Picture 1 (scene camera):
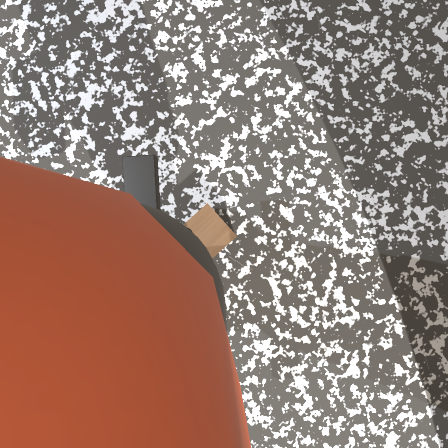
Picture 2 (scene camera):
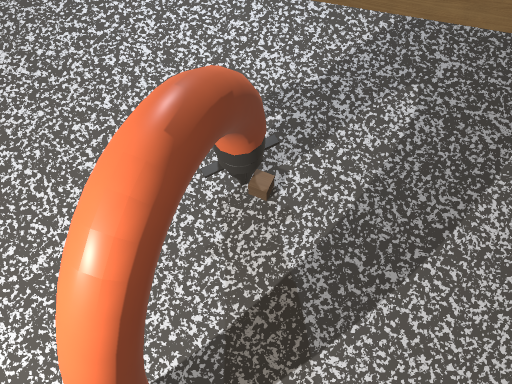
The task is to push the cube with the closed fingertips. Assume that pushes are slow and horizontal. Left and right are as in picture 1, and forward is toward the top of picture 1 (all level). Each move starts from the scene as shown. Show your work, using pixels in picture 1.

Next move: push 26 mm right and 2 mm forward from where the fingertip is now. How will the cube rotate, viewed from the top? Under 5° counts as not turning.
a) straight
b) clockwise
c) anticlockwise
Center of mass: [207, 233]
Path: [179, 262] to [211, 260]
Looking along the push, its line passes 22 mm right of the center of mass.
Pushing on the right turns it counterclockwise.
Answer: c

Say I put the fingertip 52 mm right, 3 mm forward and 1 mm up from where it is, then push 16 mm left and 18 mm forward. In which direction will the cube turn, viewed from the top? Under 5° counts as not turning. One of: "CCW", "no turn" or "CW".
Center of mass: [207, 233]
Path: [244, 259] to [223, 236]
Looking along the push, its line passes 8 mm right of the center of mass.
Pushing on the right turns it counterclockwise.
Answer: CCW

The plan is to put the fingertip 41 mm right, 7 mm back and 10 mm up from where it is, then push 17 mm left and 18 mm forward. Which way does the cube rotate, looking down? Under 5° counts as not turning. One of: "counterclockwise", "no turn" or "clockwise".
Center of mass: [207, 233]
Path: [230, 273] to [208, 248]
Looking along the push, its line passes 6 mm left of the center of mass.
Pushing on the left turns it clockwise.
Answer: clockwise

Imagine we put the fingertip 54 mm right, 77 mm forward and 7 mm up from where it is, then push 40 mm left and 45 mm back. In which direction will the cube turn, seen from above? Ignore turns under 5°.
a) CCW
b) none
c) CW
Center of mass: [207, 233]
Path: [247, 163] to [195, 222]
Looking along the push, its line passes 13 mm right of the center of mass.
Pushing on the right turns it counterclockwise.
Answer: a

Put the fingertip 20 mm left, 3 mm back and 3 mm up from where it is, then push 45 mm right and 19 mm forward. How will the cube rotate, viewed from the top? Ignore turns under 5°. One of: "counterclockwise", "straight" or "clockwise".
Center of mass: [207, 233]
Path: [152, 267] to [210, 242]
Looking along the push, its line passes 7 mm right of the center of mass.
Pushing on the right turns it counterclockwise.
Answer: counterclockwise
